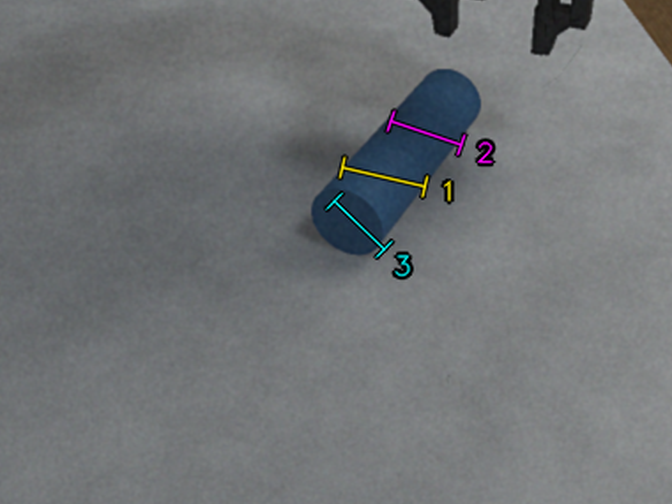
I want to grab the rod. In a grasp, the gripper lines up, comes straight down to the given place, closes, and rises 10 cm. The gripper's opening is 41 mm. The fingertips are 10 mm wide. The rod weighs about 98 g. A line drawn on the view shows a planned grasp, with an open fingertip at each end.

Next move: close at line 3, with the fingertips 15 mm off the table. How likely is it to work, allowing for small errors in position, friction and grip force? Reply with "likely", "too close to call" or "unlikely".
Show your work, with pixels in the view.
Open fingertips: (334, 201) and (384, 249)
Way in: a finger hits the rod at (344, 168).
Answer: unlikely
